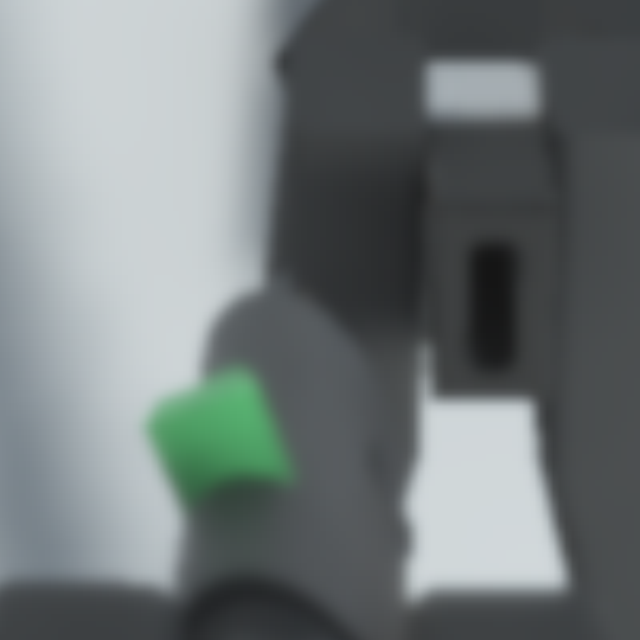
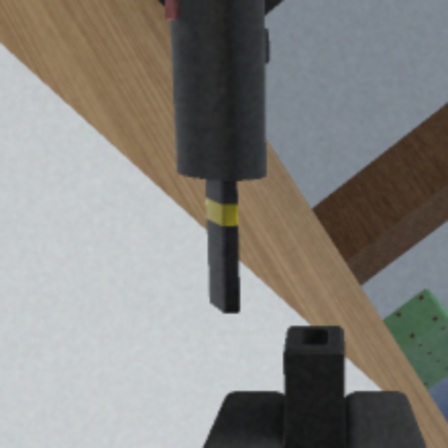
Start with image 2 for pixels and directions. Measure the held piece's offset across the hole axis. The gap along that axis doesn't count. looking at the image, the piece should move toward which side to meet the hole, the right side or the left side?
the right side
